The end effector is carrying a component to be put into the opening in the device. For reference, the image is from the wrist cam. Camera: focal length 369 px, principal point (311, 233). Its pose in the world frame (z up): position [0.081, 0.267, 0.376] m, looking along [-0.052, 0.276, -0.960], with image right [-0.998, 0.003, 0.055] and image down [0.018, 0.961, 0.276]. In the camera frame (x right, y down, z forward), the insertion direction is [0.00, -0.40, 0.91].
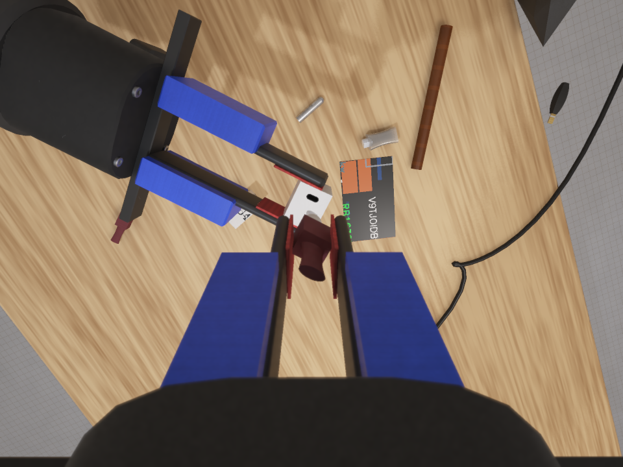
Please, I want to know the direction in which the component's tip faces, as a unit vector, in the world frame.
[-0.06, -0.06, -1.00]

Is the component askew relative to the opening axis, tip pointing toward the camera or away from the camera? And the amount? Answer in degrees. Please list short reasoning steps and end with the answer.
If it were straight, the component would be seen about 21° from end-on
It's seen about 16° from end-on
Its tail end leans 21 - 16 = 5° toward the camera, so its tip points away from the camera
Final answer: away, 5 degrees

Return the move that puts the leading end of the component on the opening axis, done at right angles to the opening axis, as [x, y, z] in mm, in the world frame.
[-0.3, -1.1, 0.2]

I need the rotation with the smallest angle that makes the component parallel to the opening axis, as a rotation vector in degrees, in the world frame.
[-4, 0, 0]

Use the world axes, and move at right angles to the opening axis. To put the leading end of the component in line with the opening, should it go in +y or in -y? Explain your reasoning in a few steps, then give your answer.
Move right ≈ 0.3 mm, along [-1.00, 0.00, 0.06]
Move away from the camera ≈ -1.2 mm, along [-0.01, 0.99, -0.14]
y: 0.3 × 0.0 + -1.2 × 0.99 = -1.2 mm
Final answer: -y

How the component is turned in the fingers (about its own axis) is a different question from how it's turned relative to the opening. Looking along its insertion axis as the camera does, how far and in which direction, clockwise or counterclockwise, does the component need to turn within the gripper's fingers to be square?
It needs to turn 28° counterclockwise in the fingers.

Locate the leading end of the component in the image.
(311, 212)

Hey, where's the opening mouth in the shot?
(312, 198)

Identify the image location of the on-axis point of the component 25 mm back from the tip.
(312, 230)

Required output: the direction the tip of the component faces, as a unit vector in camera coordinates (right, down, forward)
[0.00, -0.34, 0.94]

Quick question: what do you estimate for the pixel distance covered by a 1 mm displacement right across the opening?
2.0

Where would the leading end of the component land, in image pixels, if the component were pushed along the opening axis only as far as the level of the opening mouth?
(311, 200)

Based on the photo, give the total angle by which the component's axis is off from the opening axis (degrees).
4 degrees
